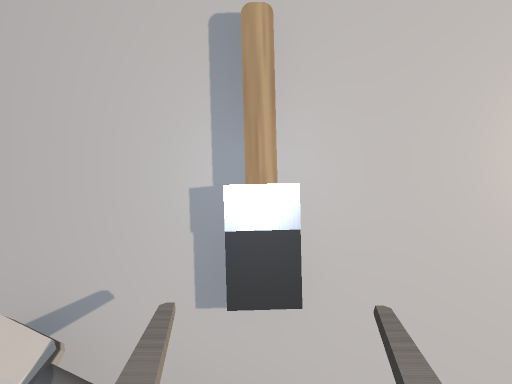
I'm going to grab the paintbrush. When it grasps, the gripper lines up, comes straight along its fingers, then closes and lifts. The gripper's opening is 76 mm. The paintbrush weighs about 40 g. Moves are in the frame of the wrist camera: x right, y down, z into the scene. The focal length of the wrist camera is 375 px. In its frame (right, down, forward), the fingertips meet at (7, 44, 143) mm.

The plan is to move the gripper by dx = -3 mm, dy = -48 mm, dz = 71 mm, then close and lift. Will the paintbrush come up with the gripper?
Yes
